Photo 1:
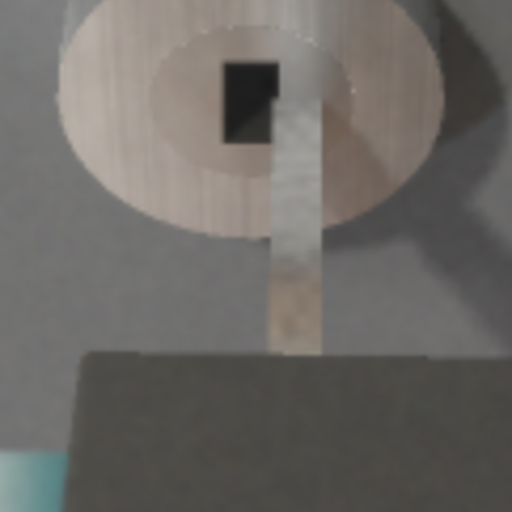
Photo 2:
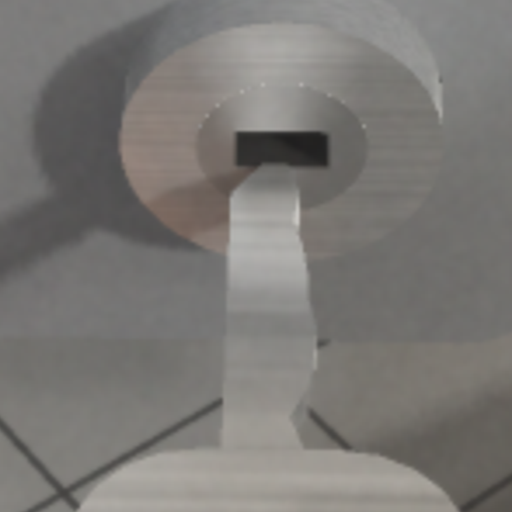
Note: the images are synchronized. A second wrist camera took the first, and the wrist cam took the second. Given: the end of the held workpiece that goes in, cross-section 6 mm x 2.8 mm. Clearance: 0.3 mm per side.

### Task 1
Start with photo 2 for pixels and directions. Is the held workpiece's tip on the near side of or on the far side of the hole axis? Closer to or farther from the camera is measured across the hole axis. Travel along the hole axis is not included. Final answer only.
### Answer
far side
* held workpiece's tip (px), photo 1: (297, 110)
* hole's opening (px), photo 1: (251, 102)
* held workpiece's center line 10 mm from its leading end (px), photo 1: (296, 231)
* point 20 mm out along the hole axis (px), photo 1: (244, 357)
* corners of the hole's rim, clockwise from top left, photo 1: (221, 60), (279, 60), (280, 144), (223, 143)
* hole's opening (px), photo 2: (281, 149)
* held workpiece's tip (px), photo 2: (274, 178)
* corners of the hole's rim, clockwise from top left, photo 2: (234, 130), (330, 131), (328, 167), (234, 166)
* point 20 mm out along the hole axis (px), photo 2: (279, 360)
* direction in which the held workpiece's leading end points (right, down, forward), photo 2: [0.01, -0.69, 0.72]
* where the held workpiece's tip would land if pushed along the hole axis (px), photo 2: (274, 177)
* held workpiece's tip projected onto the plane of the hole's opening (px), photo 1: (297, 109)
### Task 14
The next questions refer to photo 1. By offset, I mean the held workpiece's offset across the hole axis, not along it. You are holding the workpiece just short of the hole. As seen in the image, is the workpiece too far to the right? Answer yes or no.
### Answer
Yes
